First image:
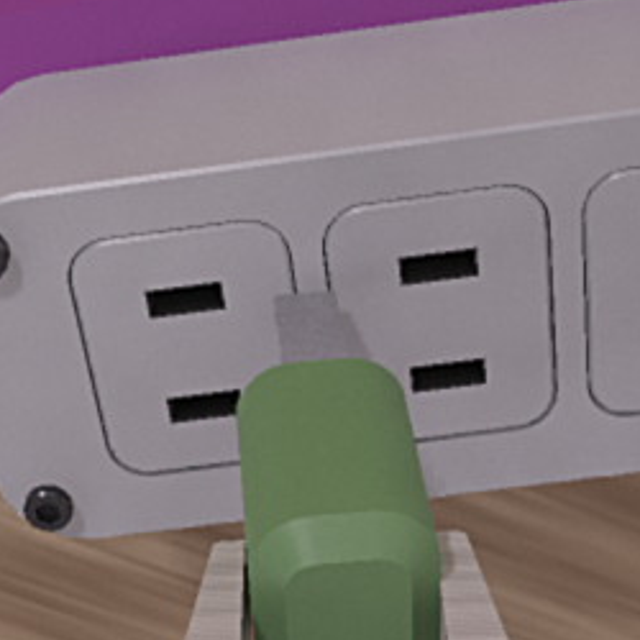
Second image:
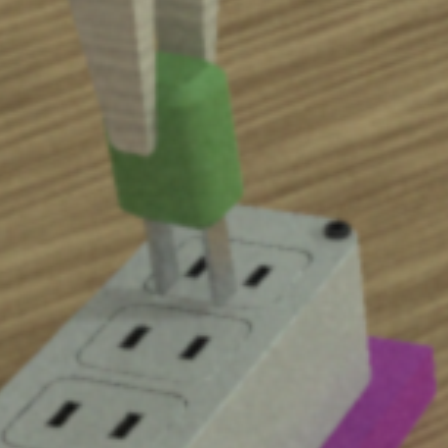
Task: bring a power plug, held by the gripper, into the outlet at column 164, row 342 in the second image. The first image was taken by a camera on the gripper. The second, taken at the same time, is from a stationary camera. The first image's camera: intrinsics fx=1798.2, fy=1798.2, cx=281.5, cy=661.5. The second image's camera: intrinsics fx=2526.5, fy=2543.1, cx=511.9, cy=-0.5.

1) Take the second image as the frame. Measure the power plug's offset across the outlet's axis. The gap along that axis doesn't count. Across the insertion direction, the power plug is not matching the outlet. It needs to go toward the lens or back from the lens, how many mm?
Toward the lens, 13 mm.
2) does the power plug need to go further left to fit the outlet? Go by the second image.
yes
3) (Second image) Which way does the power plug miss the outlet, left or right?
right
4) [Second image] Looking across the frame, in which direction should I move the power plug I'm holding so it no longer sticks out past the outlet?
To the left.
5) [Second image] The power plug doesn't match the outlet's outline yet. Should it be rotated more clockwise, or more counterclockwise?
It should be rotated more counterclockwise.
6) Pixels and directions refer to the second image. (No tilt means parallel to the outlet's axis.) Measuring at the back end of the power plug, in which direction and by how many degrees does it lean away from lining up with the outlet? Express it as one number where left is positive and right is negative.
+2°
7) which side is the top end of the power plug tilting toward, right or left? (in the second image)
left
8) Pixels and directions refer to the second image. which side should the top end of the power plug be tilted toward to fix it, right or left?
right
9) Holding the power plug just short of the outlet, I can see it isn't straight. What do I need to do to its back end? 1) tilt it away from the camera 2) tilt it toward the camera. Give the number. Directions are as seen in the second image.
1
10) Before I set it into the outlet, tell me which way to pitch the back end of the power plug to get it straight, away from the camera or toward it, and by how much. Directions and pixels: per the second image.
Away from the camera by 2°
